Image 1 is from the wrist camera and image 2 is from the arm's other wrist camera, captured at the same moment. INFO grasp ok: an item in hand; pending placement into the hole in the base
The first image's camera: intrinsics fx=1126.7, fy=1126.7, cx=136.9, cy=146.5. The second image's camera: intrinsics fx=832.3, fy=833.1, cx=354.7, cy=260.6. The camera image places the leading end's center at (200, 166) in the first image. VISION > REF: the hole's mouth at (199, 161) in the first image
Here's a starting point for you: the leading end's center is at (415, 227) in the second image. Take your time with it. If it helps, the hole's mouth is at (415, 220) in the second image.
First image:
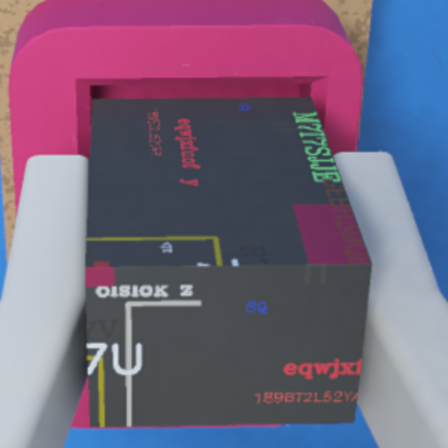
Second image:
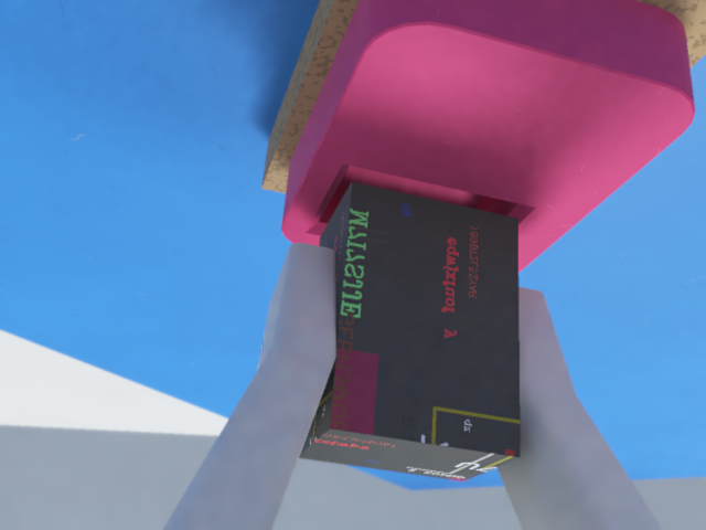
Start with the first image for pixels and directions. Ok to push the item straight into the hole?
Yes. It's lined up and straight, so push it straight in.
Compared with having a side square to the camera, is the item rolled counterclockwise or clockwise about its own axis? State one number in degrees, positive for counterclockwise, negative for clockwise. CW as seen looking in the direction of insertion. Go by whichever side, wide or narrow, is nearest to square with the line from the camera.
-8
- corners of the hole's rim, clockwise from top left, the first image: (89, 91), (313, 88), (303, 227), (92, 230)
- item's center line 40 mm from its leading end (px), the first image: (222, 327)
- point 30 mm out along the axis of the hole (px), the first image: (215, 272)
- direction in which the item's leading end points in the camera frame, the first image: [-0.02, -0.46, 0.89]
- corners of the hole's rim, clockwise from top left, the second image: (350, 171), (521, 210), (469, 261), (317, 230)
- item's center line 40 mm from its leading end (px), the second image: (404, 433)
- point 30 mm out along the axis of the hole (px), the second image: (407, 369)
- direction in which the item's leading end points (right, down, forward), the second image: [0.08, -0.90, 0.43]
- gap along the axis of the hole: 1.5 mm
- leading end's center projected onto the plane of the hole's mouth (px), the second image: (415, 220)
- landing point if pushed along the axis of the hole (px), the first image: (199, 162)
